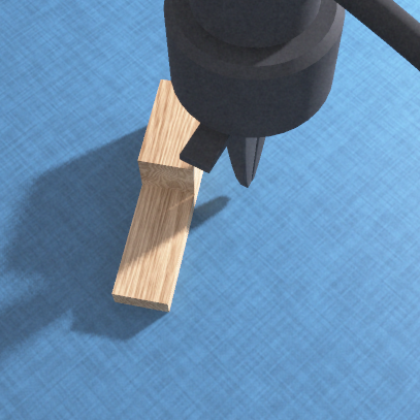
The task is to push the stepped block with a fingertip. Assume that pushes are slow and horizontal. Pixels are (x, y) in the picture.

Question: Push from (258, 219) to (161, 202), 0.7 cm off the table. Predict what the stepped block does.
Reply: It slides, and turns clockwise by about 25° (seen from above).
